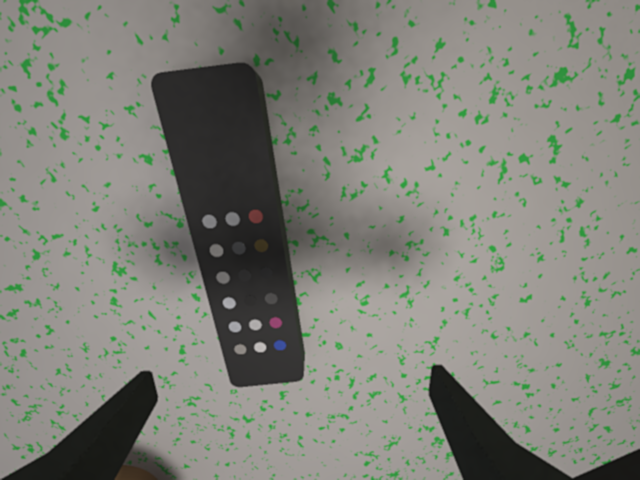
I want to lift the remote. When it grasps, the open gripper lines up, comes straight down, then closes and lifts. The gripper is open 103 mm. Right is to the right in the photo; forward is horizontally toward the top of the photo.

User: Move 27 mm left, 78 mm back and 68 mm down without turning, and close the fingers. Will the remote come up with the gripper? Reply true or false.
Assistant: false

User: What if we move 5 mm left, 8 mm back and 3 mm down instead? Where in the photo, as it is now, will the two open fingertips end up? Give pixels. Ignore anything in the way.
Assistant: [150, 395] and [412, 390]
